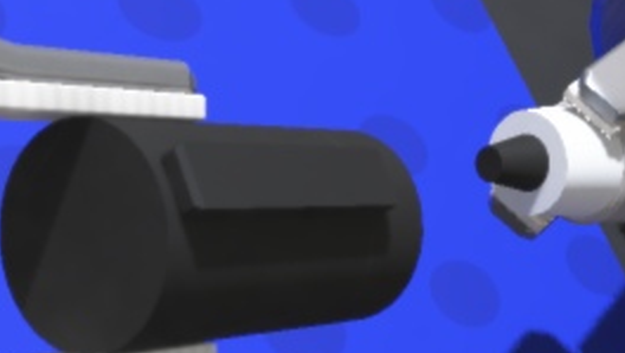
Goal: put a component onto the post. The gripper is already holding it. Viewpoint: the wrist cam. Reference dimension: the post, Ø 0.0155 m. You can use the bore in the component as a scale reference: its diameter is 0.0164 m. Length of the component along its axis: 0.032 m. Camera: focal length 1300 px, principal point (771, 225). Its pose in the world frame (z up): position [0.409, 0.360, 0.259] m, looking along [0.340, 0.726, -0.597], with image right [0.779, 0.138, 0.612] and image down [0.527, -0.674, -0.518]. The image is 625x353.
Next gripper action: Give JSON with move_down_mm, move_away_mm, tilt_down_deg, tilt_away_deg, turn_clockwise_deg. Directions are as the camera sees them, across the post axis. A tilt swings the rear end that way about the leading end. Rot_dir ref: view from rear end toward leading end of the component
{"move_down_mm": -6.1, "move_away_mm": 6.8, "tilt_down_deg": 2, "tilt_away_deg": 7, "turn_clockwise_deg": 0}
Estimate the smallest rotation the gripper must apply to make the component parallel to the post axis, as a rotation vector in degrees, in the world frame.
[5, -5, -2]
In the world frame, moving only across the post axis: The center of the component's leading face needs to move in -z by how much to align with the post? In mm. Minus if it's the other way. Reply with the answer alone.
3
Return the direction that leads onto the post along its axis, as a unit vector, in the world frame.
[0.65, 0.74, -0.17]
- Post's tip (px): (488, 164)
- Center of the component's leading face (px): (348, 225)
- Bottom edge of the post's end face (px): (489, 182)
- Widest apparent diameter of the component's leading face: 191 px
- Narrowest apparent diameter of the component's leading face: 148 px
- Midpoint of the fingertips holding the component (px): (179, 232)
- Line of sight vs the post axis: 42.7 degrees
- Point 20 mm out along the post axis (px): (366, 168)
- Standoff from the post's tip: 29 mm
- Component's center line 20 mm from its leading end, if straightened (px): (177, 239)
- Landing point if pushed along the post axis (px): (532, 210)
